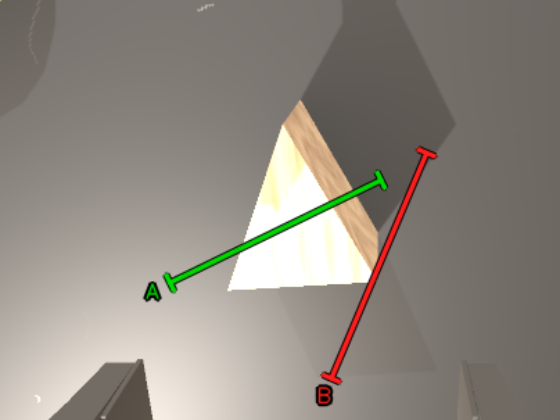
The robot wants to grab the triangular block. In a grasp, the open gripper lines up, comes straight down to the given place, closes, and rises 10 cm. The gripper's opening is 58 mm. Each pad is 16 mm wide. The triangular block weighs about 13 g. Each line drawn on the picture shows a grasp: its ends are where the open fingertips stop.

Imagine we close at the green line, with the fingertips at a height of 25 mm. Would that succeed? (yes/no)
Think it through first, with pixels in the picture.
Open fingertips: (170, 282) and (380, 180)
Way in: clear.
The fingers overlap it by 9 mm from their tips.
Width at the pads: 31 mm
Once gripped, the pads press on it head-on.
Weight: about 13 g
Center of mass: (304, 212), 4 mm horizontally from the middle of where it's gripped
The pads can hold that.
Answer: yes
